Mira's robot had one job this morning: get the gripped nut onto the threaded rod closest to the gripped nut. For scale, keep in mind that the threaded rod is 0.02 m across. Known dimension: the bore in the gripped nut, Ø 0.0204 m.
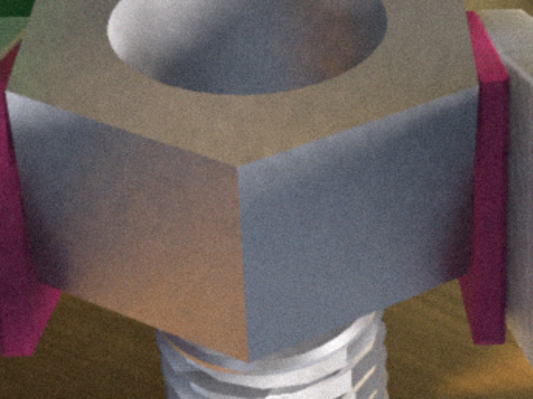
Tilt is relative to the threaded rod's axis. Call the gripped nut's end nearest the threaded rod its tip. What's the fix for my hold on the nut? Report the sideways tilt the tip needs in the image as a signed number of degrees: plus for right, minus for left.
3°
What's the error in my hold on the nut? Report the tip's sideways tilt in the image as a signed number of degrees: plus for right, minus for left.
-3°
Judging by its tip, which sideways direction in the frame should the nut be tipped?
Right
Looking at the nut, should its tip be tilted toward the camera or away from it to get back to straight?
away
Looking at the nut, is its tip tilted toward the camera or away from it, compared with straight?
toward
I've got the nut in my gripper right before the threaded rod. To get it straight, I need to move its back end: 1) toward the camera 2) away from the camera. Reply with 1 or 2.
1
